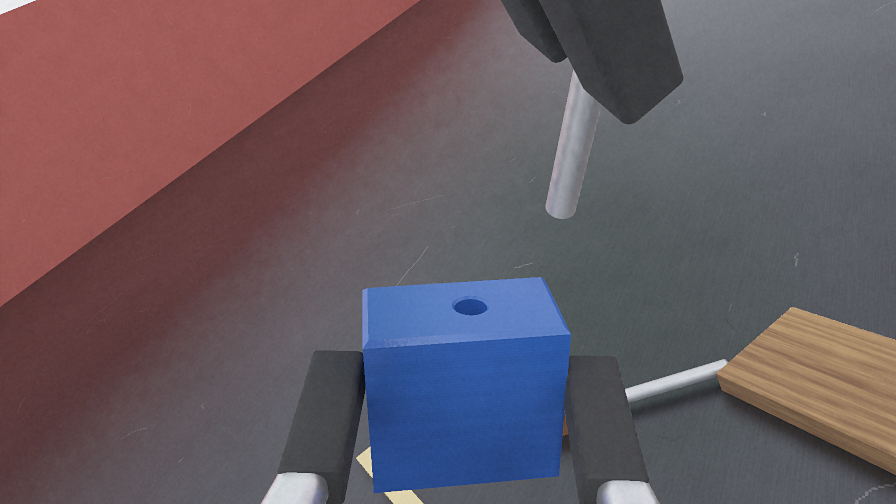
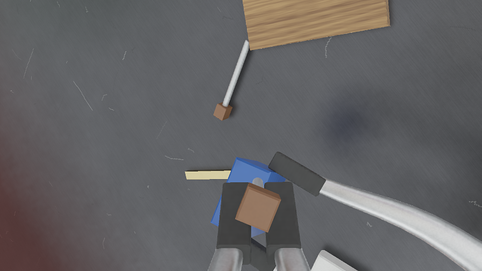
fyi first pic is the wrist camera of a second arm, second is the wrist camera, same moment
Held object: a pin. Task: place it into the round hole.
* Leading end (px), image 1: (559, 211)
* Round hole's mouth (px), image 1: (470, 305)
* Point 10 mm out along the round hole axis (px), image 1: (471, 256)
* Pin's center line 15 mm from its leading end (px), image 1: (578, 130)
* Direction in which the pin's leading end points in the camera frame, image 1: [-0.05, 0.69, 0.72]
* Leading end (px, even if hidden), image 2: (257, 182)
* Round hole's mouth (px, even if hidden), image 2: (240, 194)
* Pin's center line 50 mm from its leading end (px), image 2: (257, 201)
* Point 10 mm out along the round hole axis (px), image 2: (232, 194)
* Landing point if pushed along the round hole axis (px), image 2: (273, 183)
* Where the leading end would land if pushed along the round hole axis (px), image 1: (550, 342)
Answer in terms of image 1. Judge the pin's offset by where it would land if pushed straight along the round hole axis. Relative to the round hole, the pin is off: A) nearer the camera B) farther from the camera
A
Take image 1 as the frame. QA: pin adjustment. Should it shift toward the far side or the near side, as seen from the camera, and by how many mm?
Far side, 10.7 mm
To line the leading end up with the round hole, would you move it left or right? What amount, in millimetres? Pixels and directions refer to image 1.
Left, 14.1 mm
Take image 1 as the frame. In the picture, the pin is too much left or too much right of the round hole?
Too much right
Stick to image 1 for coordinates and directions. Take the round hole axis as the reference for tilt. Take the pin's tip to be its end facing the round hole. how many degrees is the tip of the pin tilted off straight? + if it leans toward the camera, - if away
-19°
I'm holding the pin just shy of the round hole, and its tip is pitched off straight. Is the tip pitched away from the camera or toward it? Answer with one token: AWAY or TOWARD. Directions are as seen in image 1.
AWAY
